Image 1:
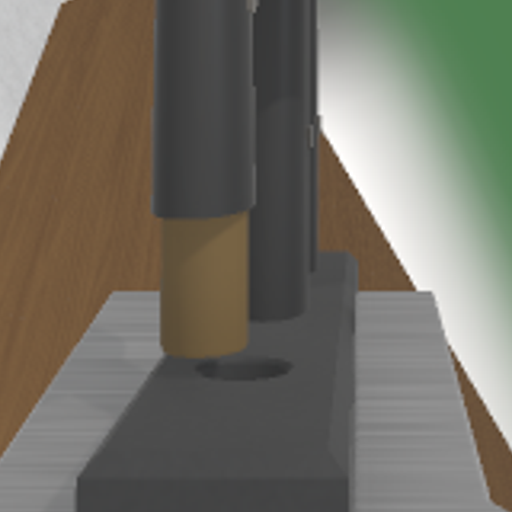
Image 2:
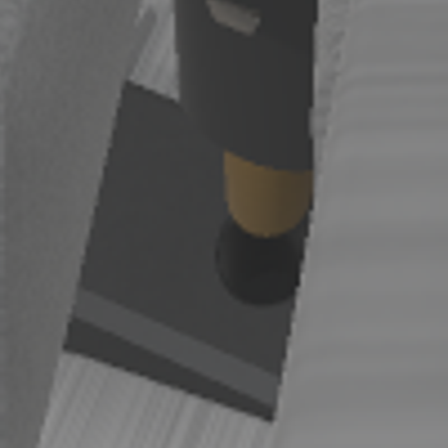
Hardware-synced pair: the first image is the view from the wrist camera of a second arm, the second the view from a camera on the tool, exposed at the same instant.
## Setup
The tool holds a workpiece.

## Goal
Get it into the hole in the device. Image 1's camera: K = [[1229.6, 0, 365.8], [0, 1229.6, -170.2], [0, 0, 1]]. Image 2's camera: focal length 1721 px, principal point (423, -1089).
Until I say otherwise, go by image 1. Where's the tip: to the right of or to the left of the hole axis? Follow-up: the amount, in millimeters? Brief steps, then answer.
Tip at (204, 347), hole at (243, 368)
Gap along the axis ≈ 1.8 mm
Pushed straight in, it lands at (204, 371)
Its miss has a component of 39.7 px to the left
Scale that way ≈ 12.22 px/mm
Offset = 39.7 / 12.22 = 3.2 mm
Answer: 3.2 mm left
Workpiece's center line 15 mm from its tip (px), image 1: (204, 159)
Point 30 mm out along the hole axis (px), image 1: (250, 2)
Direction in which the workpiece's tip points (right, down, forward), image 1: [0.02, 0.99, -0.17]
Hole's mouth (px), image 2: (267, 249)
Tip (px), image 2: (270, 190)
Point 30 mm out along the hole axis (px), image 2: (256, 21)
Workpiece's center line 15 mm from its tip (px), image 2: (264, 76)
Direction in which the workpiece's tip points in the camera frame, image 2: [0.00, 0.91, 0.41]
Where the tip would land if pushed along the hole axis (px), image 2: (270, 203)
